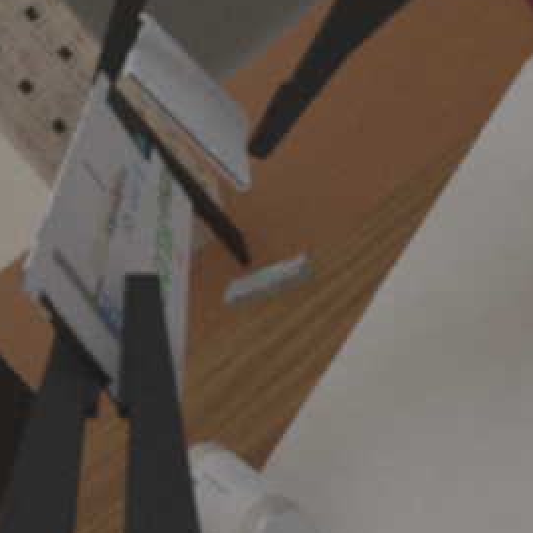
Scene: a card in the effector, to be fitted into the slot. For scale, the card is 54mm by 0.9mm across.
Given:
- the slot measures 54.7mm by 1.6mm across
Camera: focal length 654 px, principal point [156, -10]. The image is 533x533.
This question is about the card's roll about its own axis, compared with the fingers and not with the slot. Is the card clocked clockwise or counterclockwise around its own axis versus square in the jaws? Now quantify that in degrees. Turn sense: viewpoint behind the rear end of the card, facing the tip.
30° counterclockwise

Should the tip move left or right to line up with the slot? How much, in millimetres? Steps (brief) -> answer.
Tip at [147, 139], slot at [187, 132]
Gap along the axis ≈ 10.4 mm
Pushed straight in, it lands at [150, 122]
Its miss has a component of 38.4 px left
Scale that way ≈ 3.07 px/mm
Offset = 38.4 / 3.07 = 12.5 mm
So: 12.5 mm right

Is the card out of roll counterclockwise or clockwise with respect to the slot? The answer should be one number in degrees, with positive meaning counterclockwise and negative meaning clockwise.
-12

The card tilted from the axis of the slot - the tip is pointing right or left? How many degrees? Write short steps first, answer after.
Tip at [147, 139]
50 mm back along its center line: [126, 252]
If it were straight, that would be at [128, 250]
The difference has a component of 1.5 px left
At about 4.19 px/mm, that's 1.5 / 4.19 = 0.4 mm
Its rear end leans asin(0.4 / 50) = 0° that way
So: 0°

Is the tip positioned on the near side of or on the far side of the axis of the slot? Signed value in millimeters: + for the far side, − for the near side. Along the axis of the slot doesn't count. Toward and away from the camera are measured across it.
-1.7

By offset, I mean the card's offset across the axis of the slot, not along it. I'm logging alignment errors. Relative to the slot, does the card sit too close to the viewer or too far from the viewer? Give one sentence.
It sits too close to the viewer.

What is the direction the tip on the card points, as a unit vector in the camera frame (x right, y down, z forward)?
[0.08, -0.32, 0.94]

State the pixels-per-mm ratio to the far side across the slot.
2.7

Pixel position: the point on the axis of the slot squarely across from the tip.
[186, 149]
